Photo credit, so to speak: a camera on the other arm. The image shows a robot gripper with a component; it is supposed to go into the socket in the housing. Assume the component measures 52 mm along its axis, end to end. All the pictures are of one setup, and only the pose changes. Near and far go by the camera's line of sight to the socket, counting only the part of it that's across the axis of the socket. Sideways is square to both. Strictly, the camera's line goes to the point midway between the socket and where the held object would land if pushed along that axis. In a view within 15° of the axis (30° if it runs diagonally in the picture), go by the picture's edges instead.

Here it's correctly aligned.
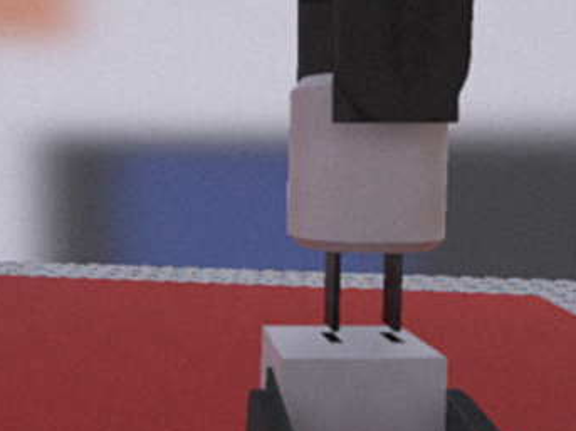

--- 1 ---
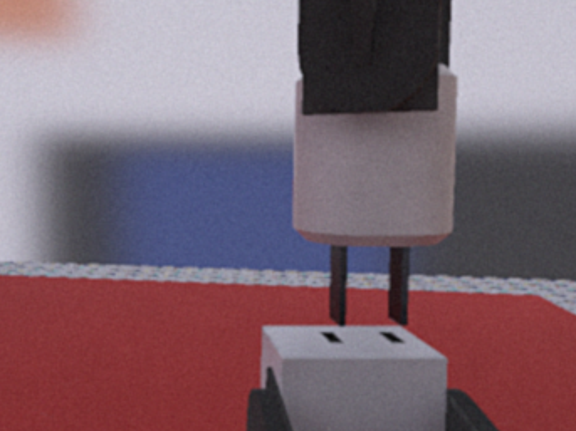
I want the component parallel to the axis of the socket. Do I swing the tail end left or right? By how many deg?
0.1° left
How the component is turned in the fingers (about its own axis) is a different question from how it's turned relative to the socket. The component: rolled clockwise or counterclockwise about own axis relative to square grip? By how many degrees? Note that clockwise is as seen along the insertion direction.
30.6° counterclockwise
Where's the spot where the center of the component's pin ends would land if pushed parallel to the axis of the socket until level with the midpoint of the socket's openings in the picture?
x=366, y=339
